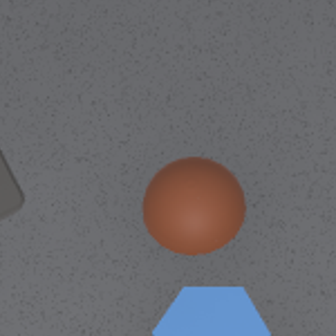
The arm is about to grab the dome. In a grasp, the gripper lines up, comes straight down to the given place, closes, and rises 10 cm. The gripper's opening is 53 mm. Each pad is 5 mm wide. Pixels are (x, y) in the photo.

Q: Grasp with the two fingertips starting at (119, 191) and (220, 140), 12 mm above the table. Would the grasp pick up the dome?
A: No.
